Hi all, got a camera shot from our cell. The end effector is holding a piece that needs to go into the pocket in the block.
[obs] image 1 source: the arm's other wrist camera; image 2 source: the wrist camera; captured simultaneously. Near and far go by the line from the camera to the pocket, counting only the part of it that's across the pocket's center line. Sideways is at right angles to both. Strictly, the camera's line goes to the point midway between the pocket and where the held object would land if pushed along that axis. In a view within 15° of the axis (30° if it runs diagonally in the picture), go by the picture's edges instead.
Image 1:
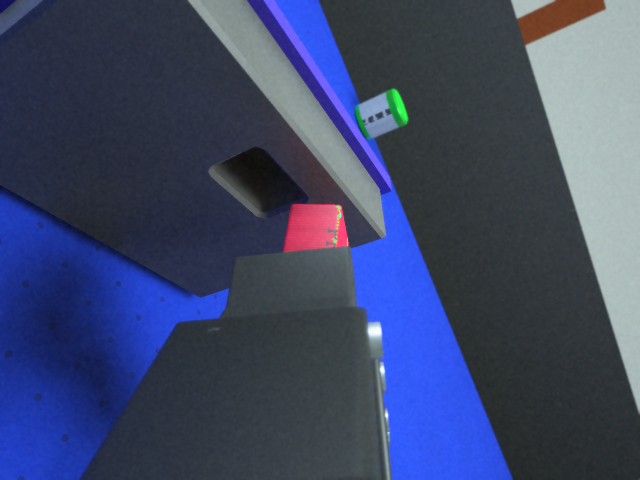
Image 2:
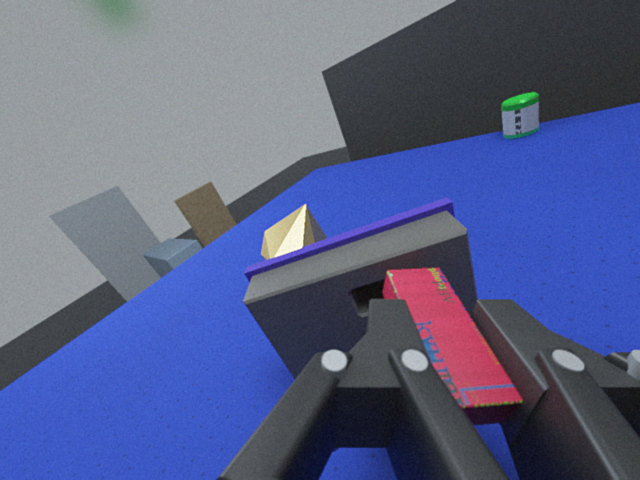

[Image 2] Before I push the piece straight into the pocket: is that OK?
Not yet. Swing the piece's back end 10 degrees towards the camera, pivoting on its tip. Twist it 21 degrees counterclockwise, as seen from its back end. Move the piece 11.9 mm left and 8.6 mm away from the camera. Then slide it straight in.
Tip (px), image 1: (321, 225)
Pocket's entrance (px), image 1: (260, 186)
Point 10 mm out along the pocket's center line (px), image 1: (258, 221)
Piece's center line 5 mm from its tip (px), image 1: (319, 244)
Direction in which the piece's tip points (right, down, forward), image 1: [0.12, -0.87, 0.48]
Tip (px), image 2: (410, 280)
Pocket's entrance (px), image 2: (379, 296)
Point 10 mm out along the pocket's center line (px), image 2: (385, 315)
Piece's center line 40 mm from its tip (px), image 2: (474, 414)
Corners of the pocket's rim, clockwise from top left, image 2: (350, 291), (400, 276), (408, 301), (360, 315)
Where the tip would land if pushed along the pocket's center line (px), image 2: (404, 268)
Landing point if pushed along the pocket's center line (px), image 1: (320, 200)
